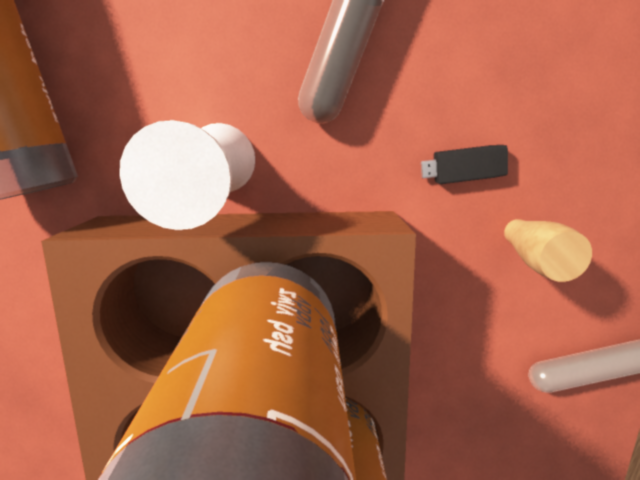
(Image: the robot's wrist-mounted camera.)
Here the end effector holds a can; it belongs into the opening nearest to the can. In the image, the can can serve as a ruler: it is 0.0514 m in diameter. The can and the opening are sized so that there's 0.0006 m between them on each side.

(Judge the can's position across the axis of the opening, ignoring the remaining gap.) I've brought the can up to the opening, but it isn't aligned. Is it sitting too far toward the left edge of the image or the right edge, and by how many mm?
The left edge, 19.7 mm
